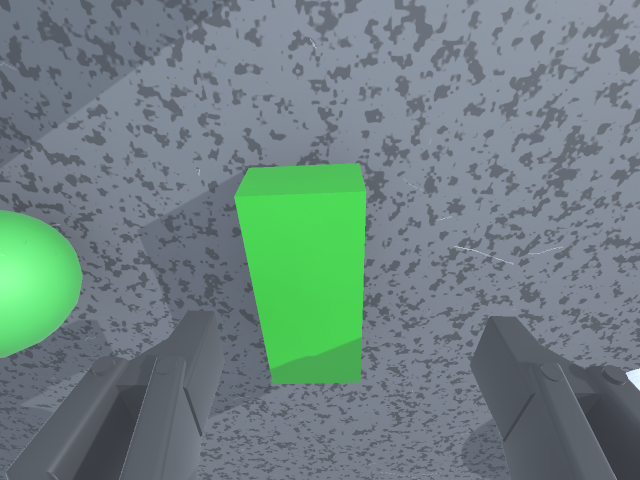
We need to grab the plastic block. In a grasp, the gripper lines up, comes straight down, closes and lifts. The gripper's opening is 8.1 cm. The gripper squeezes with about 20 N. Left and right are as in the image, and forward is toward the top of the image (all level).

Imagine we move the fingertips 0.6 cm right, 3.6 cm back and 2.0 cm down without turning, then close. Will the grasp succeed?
Yes
